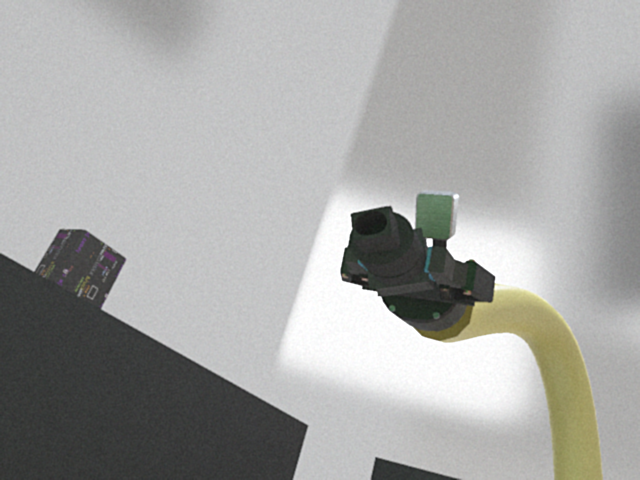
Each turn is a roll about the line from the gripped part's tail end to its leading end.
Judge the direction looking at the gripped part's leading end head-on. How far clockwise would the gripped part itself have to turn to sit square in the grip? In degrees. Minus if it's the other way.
17
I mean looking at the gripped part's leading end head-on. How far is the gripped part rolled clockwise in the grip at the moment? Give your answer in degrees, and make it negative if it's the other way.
-17
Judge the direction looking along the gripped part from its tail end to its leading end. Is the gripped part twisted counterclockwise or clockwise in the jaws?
clockwise
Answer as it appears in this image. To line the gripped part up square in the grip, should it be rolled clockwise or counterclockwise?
clockwise
